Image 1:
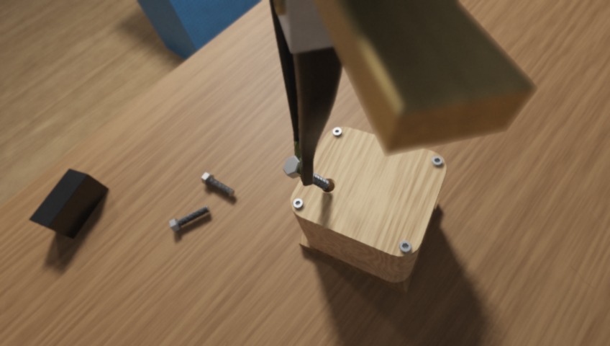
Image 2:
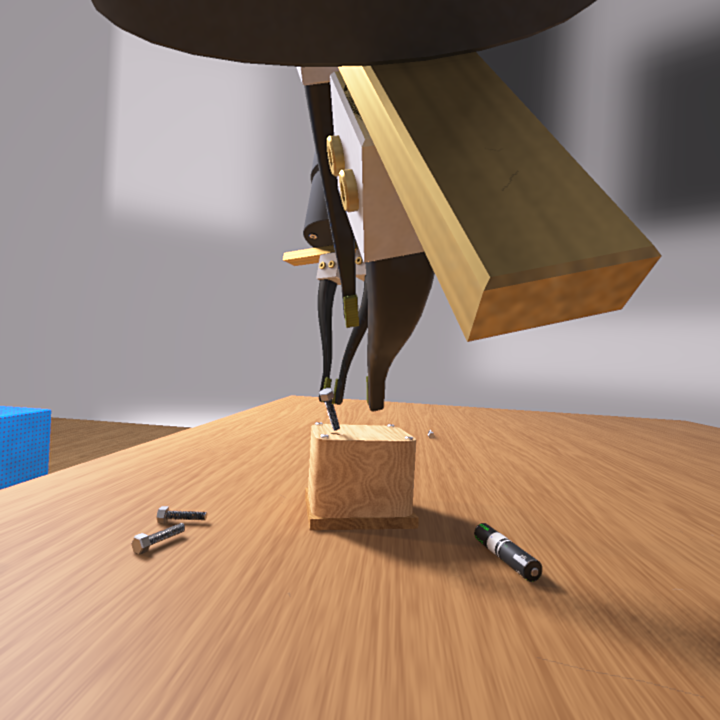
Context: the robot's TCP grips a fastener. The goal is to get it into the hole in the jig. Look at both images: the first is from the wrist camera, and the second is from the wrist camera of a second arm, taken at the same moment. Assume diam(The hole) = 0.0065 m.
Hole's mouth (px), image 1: (327, 185)
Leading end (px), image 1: (324, 184)
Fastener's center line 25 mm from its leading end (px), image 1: (292, 166)
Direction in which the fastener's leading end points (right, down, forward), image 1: [0.59, 0.33, 0.74]
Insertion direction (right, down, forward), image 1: [0.18, 0.51, 0.84]
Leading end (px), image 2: (336, 428)
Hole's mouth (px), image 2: (337, 433)
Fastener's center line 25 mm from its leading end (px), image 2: (326, 393)
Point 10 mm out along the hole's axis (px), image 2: (337, 417)
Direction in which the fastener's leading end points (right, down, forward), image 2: [0.23, 0.91, 0.35]
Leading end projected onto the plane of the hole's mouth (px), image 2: (336, 433)
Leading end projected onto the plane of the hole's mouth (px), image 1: (325, 187)
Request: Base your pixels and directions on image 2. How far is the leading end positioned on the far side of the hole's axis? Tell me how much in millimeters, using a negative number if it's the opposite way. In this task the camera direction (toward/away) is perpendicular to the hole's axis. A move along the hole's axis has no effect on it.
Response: -1.4
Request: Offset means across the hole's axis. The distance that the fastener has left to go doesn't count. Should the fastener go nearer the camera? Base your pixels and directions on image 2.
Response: No
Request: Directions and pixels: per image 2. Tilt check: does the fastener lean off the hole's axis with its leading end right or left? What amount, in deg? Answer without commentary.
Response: Right, 17 deg
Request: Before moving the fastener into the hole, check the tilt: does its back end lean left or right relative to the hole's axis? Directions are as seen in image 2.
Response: Left
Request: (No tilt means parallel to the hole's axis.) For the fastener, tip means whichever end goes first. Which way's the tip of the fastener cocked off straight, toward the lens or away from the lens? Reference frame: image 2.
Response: Away
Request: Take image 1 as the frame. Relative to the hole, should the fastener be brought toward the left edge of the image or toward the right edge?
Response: It should be brought toward the right edge.
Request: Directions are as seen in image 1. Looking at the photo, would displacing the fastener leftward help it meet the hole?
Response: No
